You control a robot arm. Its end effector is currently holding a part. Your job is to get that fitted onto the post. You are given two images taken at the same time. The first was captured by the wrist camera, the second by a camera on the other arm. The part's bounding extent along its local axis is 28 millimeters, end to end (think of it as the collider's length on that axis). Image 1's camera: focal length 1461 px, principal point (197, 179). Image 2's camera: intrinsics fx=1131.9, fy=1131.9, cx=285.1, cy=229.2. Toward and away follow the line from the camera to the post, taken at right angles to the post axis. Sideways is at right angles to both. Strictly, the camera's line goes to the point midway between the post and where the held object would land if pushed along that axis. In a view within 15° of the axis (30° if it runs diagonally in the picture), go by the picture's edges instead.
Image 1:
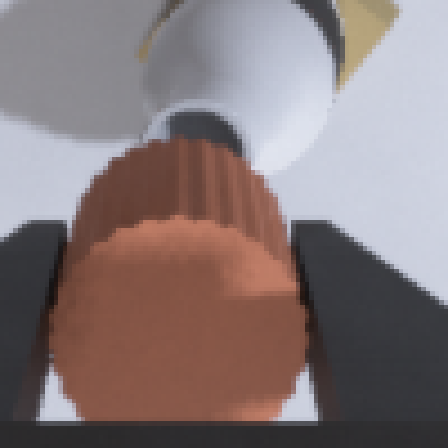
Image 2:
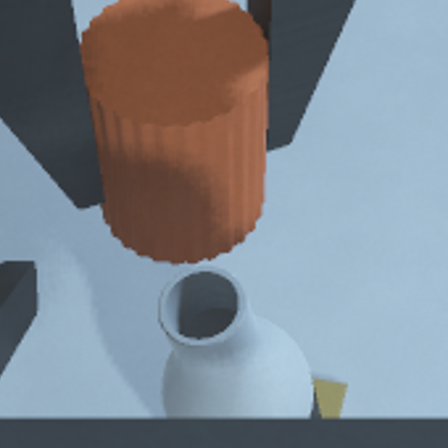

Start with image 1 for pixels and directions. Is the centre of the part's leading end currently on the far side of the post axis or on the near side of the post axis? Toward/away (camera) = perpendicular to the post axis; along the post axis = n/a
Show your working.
Image 1: leading end at (178, 240), post at (196, 155)
Image 2: leading end at (182, 196), post at (201, 304)
Let g be the gap along the axis, d the offset away from image 1's camera, and s the offset to the right in image 1
s ≈ 2.8 mm
In image 1 it looks 8.6 mm out along the axis: 0.32 g + 0.95 d - 0.02 s = 8.6
In image 2 it looks 14.7 mm out along the axis: 0.46 g - 0.8 d - 0.38 s = 14.7
Solving: g = 31.6 mm, d = -1.5 mm
=> Near side

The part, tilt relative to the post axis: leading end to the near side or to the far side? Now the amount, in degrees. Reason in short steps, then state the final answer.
Leading end at (178, 240)
20 mm back along its center line: (178, 308)
If it were straight, that would be at (141, 314)
The difference has a component of 21.8 px to the near side
At about 10.02 px/mm, that's 21.8 / 10.02 = 2.2 mm
Its tail end leans asin(2.2 / 20) = 6° that way, so its leading end points to the far side
=> 6 deg to the far side

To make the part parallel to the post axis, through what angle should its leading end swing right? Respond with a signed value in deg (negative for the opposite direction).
8
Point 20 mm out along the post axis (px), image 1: (168, 205)
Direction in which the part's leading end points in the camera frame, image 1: [-0.01, -0.27, 0.96]
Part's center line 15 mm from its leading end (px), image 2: (177, 125)
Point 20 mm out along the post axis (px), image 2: (177, 246)
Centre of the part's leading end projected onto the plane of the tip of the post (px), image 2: (220, 296)
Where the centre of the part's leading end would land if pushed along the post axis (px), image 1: (222, 155)

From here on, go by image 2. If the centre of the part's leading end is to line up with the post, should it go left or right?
Left

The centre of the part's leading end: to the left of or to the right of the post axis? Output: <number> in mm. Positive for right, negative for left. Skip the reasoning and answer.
3.2
